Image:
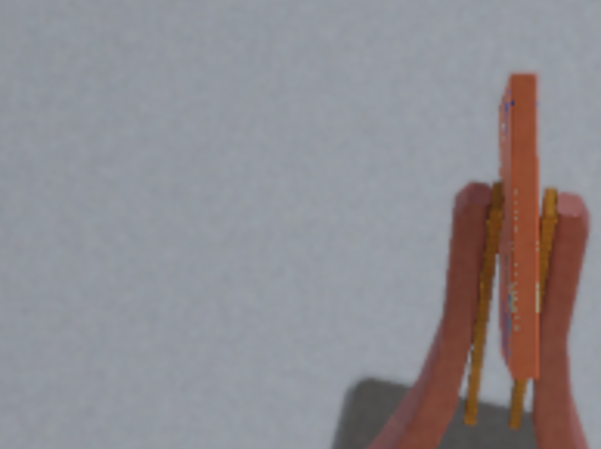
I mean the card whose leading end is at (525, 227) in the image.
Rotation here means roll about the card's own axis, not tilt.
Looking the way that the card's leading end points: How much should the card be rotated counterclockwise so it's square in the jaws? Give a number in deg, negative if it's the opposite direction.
6

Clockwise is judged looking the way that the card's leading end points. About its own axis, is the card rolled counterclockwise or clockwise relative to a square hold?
clockwise

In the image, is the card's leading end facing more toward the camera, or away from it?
toward
